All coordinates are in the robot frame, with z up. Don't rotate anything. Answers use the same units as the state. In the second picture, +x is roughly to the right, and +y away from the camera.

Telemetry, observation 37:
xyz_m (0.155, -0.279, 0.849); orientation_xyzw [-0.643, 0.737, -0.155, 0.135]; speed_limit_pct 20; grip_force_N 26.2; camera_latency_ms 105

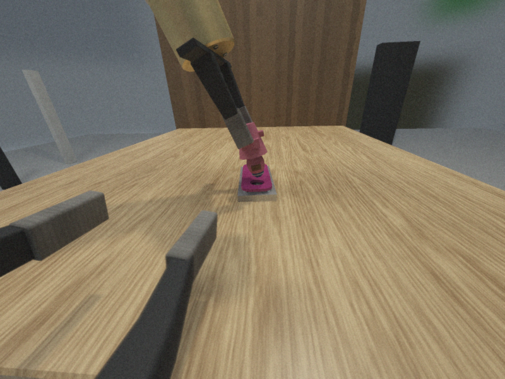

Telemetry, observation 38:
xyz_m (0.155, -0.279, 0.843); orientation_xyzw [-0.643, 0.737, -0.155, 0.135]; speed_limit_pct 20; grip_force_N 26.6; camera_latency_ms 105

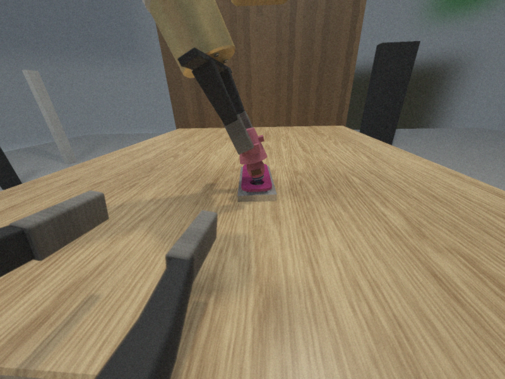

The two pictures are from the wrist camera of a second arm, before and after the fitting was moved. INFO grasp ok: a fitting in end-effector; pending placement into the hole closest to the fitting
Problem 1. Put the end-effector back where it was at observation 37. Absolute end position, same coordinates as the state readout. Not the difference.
(0.155, -0.279, 0.849)
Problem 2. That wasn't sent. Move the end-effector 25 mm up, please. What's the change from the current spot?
(0.000, 0.000, 0.025)
